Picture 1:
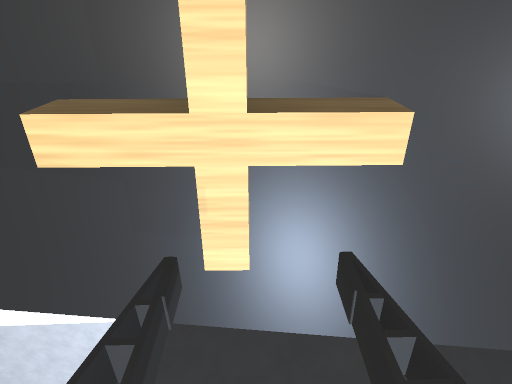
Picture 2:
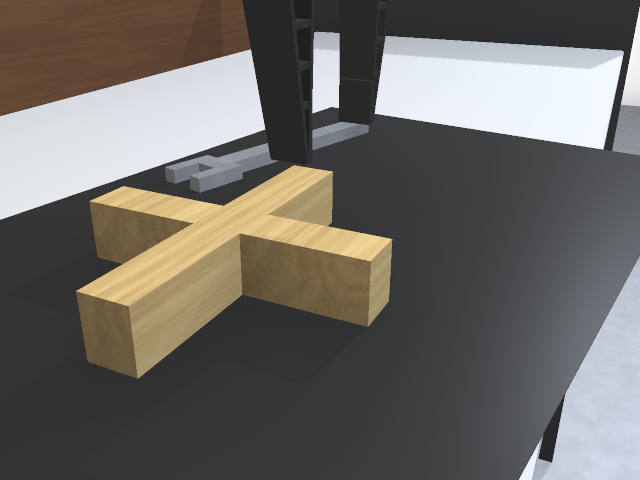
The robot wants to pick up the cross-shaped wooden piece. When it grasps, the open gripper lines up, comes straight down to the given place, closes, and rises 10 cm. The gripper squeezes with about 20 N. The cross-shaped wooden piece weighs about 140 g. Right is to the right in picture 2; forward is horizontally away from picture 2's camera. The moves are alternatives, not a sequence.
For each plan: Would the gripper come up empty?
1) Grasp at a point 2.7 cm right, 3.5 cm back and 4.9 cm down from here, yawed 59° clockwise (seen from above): Yes.
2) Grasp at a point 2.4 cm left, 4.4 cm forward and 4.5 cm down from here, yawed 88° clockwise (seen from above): No.
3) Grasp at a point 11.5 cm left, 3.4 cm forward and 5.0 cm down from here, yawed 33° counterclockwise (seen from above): Yes.
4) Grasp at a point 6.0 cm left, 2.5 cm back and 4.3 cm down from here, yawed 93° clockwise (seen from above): No.
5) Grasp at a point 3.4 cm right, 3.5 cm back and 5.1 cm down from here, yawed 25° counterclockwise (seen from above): Yes.
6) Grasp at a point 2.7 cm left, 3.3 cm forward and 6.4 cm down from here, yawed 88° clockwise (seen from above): No.
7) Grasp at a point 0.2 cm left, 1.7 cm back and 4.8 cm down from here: No.
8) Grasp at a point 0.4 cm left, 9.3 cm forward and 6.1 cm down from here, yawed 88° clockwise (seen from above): Yes.
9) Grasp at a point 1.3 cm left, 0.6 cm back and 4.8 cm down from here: No.
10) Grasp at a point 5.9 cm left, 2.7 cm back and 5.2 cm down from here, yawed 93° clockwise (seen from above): No.
